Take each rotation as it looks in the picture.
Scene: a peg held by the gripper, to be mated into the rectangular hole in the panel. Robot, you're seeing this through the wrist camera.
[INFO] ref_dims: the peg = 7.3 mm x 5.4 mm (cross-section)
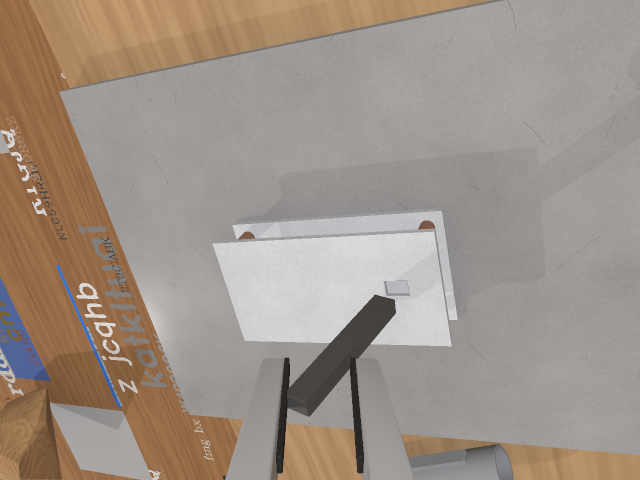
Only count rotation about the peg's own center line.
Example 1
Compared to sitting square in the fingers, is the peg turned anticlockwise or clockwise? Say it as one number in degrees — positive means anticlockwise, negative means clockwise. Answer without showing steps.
+10
